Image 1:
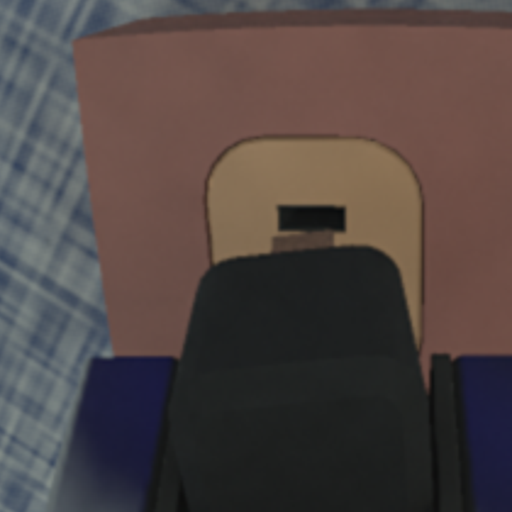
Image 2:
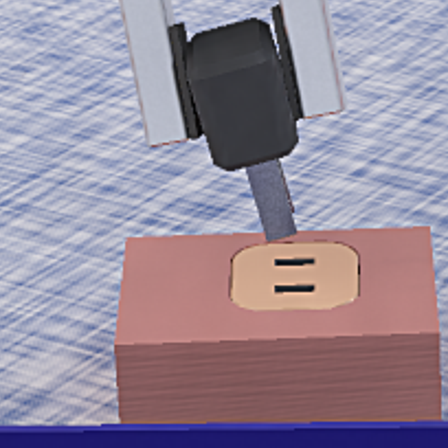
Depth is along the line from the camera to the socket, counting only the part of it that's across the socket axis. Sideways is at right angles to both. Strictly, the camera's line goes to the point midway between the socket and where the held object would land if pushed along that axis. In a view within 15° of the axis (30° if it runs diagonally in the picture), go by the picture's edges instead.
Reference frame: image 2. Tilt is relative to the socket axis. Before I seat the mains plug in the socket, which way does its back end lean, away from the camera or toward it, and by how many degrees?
Away from the camera, by 3 degrees.
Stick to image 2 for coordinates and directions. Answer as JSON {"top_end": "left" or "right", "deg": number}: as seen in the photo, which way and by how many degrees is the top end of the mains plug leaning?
{"top_end": "left", "deg": 13}
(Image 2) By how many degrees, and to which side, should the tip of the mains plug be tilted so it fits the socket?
13° to the left
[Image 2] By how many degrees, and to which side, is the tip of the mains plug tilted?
13° to the right
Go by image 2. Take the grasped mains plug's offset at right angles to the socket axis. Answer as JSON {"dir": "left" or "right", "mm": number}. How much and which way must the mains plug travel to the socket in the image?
{"dir": "right", "mm": 2.3}
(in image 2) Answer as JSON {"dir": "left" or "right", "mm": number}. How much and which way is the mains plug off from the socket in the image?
{"dir": "left", "mm": 2.3}
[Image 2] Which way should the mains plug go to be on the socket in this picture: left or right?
right
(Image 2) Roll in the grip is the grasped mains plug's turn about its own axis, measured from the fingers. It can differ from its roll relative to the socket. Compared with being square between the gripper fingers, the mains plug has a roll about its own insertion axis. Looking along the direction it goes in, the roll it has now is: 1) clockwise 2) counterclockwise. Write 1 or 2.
2
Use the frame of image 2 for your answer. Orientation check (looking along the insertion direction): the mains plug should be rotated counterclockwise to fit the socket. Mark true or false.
False
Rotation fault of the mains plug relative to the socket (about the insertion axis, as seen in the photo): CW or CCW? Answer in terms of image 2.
CCW
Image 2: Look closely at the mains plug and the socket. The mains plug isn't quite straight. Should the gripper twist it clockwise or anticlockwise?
clockwise
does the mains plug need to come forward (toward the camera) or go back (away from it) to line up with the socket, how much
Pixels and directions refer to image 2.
back, 1.8 mm
